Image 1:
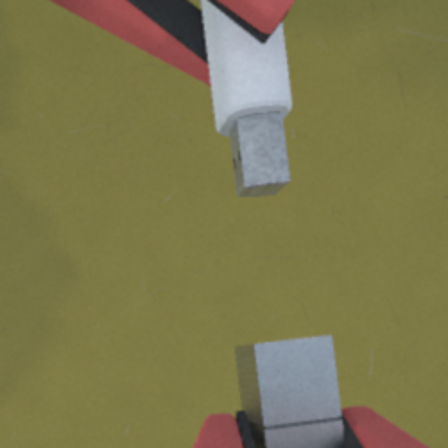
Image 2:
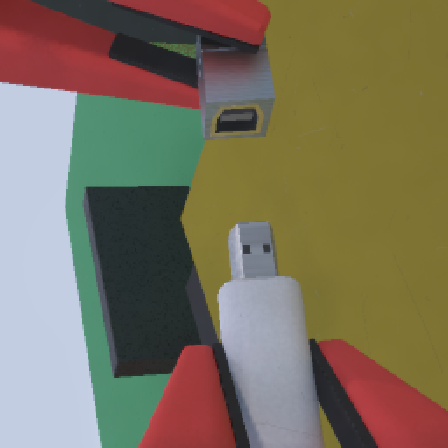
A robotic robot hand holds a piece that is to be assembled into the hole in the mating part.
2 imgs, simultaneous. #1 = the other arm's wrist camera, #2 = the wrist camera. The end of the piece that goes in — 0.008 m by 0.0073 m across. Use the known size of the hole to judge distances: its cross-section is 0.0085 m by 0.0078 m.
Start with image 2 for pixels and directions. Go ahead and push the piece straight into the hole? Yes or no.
Yes. It's lined up and straight, so push it straight in.
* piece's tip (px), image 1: [261, 191]
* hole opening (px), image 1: [280, 341]
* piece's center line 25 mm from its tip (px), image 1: [244, 47]
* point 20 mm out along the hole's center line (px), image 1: [266, 224]
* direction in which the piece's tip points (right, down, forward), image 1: [0.12, 0.99, -0.02]
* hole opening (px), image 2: [237, 120]
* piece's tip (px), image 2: [250, 230]
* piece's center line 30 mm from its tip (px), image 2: [269, 386]
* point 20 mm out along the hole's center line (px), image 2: [247, 204]
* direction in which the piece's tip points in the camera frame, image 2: [-0.02, -0.91, 0.41]
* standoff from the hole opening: 25.7 mm
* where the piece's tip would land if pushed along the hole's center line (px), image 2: [237, 120]
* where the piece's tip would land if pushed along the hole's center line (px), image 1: [280, 341]
